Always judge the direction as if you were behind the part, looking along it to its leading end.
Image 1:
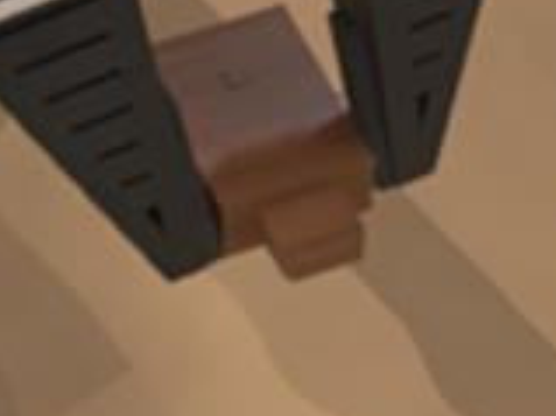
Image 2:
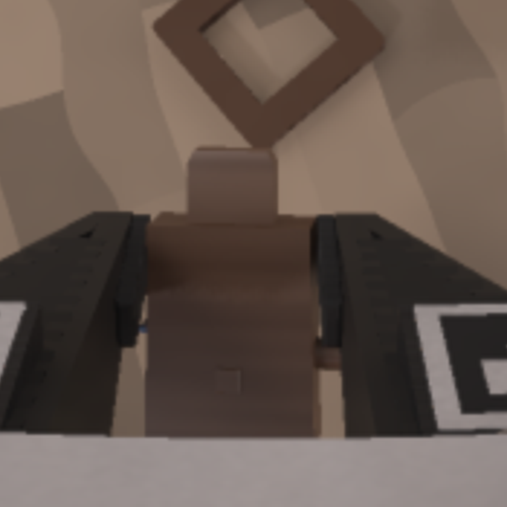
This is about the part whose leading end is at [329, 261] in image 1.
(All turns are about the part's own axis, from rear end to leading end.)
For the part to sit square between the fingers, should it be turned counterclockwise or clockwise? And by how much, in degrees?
7 deg clockwise
